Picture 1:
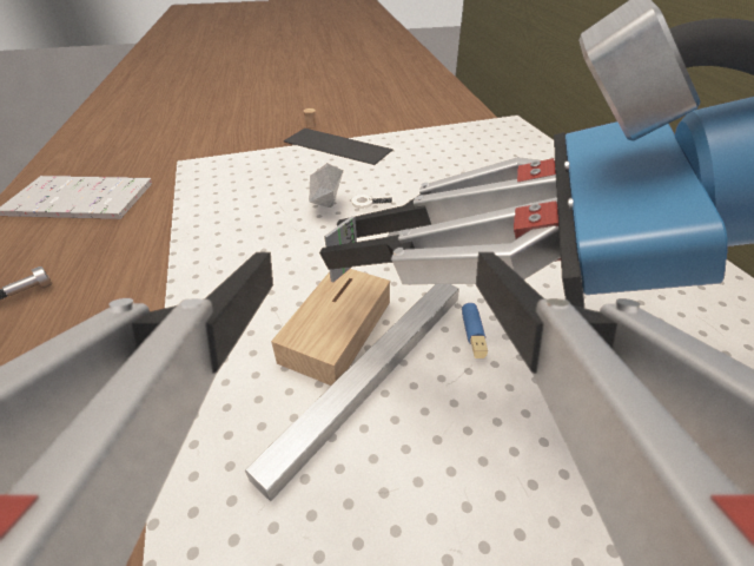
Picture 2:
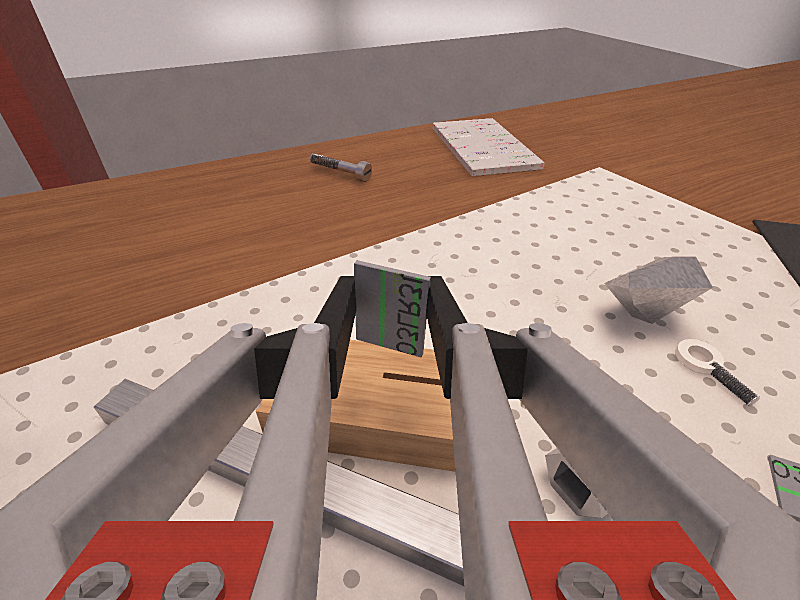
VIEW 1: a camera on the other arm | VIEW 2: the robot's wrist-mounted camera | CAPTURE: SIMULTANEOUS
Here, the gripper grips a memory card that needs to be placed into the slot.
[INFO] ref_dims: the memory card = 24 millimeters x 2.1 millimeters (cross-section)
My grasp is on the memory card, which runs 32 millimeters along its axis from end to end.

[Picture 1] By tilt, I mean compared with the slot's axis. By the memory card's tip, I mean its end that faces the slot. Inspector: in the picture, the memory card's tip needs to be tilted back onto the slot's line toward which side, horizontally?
Left
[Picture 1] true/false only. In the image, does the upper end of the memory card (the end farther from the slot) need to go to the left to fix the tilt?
false
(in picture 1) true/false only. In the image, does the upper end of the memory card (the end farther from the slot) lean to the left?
true
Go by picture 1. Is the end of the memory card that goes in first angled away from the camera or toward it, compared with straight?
toward
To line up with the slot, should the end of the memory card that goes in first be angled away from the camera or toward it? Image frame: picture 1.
away
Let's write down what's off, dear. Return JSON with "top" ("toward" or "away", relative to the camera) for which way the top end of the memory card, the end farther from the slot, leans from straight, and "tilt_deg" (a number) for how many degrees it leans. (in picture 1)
{"top": "away", "tilt_deg": 2}
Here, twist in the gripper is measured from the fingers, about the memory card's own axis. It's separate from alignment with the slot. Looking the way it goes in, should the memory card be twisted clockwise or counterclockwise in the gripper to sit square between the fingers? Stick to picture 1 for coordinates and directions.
It should be twisted counterclockwise in the gripper.
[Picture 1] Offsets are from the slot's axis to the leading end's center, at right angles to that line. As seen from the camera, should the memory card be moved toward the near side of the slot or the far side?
far
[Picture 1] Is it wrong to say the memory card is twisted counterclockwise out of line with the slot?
Yes
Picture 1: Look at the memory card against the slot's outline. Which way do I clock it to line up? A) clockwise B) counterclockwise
B
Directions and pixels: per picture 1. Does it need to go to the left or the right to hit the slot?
left
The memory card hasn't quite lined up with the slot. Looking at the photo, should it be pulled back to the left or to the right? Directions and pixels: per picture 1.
It should be pulled back to the left.
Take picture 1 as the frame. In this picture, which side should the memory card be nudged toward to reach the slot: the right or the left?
It should be nudged toward the left.
